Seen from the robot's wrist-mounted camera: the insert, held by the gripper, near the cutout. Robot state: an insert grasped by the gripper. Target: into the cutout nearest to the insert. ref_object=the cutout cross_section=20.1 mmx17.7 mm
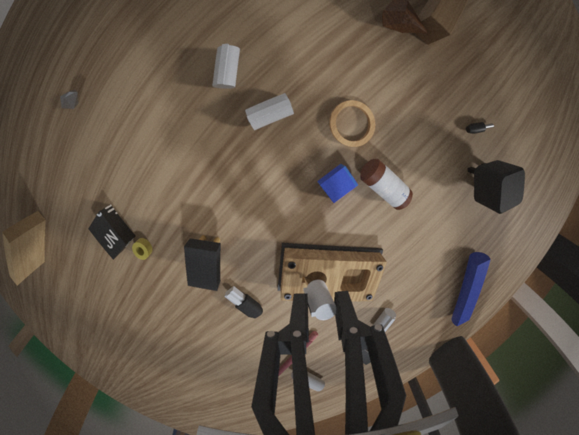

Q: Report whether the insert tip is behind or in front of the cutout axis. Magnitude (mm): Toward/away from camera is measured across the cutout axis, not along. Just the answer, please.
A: Behind, 1.3 mm
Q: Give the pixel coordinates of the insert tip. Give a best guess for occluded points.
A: (316, 287)
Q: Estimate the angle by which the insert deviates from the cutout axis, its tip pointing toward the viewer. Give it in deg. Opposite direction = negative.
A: -1
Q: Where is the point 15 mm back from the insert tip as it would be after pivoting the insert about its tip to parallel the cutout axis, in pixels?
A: (319, 300)
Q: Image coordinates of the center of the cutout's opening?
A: (316, 280)
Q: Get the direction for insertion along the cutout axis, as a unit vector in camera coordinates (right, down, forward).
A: [-0.04, -0.37, 0.93]
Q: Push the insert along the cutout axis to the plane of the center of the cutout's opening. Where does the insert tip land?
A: (315, 281)
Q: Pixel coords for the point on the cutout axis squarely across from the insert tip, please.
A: (317, 286)
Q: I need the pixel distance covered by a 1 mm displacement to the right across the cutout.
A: 1.2
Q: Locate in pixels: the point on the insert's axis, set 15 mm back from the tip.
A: (321, 300)
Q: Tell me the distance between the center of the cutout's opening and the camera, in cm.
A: 18.4 cm
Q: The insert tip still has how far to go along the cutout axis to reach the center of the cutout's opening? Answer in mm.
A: 7.8 mm
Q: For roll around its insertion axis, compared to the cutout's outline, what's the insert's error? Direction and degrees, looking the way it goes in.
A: Counterclockwise 10°
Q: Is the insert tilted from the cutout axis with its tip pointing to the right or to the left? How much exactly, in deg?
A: Left, 6 deg
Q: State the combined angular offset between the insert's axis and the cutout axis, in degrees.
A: 6 deg
